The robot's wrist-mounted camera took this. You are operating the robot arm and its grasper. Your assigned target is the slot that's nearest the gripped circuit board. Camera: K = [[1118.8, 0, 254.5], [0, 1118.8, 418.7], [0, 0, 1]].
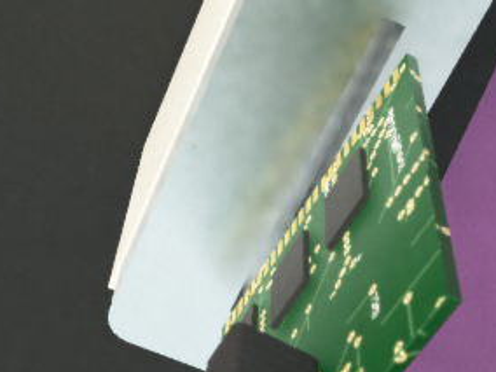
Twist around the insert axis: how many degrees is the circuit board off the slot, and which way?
6°, clockwise
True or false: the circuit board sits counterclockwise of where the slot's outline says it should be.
False.
